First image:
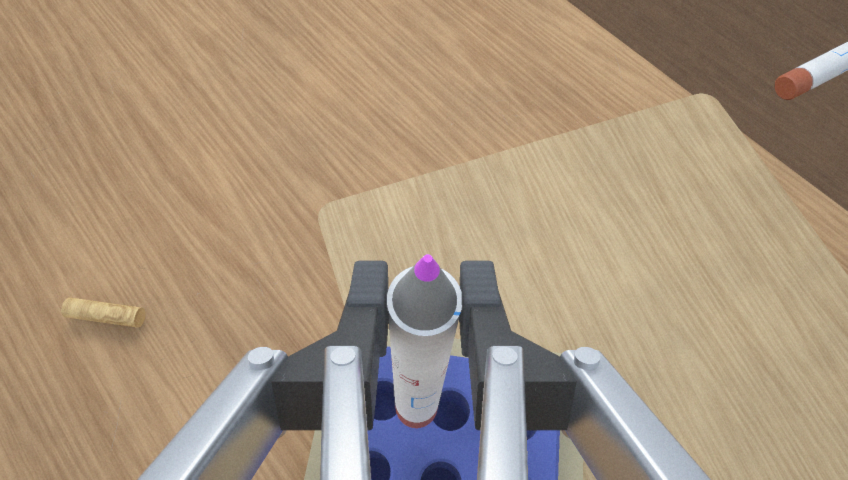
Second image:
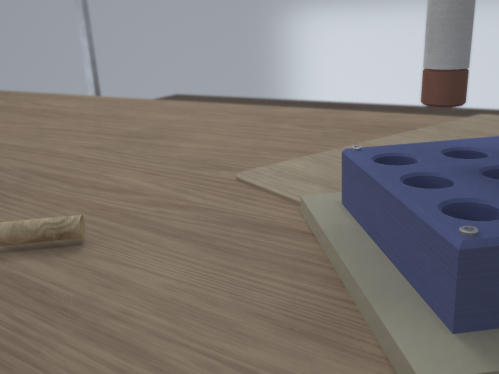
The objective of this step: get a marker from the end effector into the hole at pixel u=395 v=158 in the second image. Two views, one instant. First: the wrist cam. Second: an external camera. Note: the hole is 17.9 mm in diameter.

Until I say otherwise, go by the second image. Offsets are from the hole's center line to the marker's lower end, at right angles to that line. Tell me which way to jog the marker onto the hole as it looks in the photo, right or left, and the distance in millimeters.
Left, 17.4 millimeters
